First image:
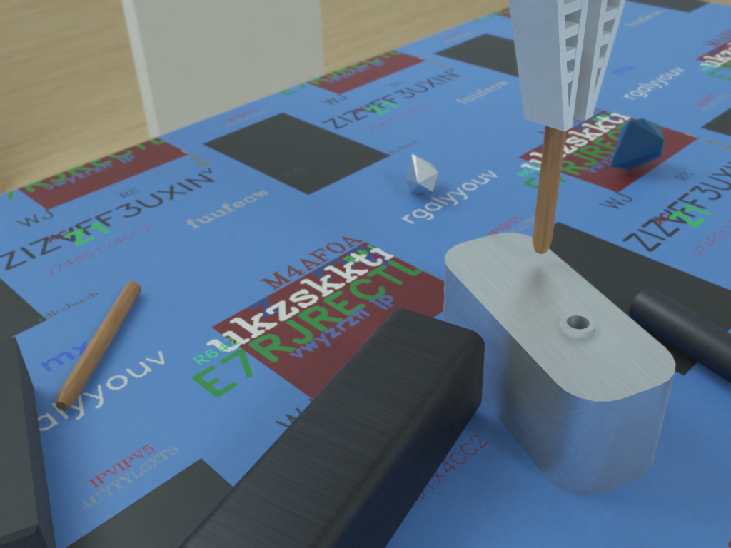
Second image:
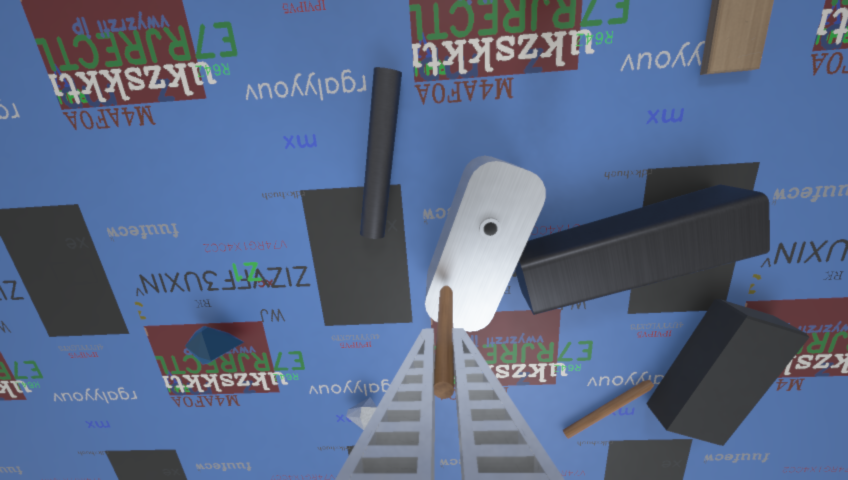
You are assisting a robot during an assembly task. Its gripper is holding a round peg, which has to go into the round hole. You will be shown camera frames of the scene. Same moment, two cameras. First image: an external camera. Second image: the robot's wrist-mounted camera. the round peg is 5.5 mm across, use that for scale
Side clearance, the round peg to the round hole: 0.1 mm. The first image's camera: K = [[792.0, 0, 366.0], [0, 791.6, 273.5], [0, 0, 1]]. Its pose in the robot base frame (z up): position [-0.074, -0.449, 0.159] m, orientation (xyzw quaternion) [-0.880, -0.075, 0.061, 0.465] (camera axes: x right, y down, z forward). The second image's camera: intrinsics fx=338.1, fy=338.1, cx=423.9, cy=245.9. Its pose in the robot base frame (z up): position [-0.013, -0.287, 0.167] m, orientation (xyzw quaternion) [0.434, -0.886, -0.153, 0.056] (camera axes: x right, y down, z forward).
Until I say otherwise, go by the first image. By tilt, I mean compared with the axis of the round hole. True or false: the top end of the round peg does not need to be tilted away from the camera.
True
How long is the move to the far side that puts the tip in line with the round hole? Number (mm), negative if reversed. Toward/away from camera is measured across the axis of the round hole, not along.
-29.1
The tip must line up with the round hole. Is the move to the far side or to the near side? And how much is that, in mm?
Near side, 29.1 mm
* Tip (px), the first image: [540, 250]
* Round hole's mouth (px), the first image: [577, 322]
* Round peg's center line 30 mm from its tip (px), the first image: [552, 153]
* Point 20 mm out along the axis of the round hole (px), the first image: [587, 256]
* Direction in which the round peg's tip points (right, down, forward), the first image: [0.01, 0.84, 0.54]
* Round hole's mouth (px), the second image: [490, 229]
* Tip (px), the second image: [446, 289]
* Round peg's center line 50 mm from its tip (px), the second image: [444, 366]
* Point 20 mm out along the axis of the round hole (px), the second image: [499, 244]
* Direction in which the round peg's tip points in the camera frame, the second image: [0.07, -0.32, 0.94]
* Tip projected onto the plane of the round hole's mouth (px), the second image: [446, 287]
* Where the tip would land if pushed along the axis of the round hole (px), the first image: [540, 256]
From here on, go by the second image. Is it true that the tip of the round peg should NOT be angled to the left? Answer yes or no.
no
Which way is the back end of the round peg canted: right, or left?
It's canted left.
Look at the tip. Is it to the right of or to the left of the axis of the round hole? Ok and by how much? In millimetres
Left, 23.6 mm
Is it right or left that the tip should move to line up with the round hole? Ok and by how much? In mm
Right, 23.6 mm
